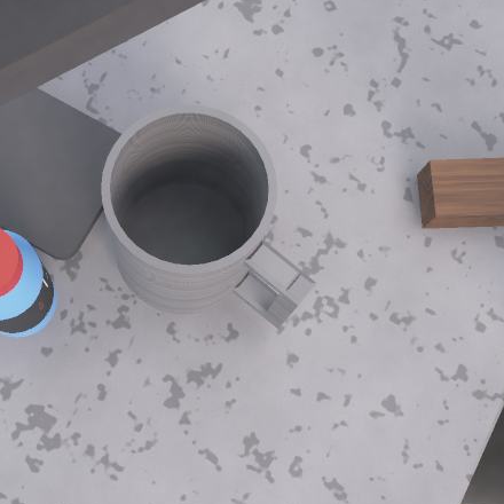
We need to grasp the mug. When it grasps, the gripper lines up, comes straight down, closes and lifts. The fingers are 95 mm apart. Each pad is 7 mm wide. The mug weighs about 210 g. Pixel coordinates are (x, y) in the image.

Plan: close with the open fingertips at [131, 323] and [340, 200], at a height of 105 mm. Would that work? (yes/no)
no
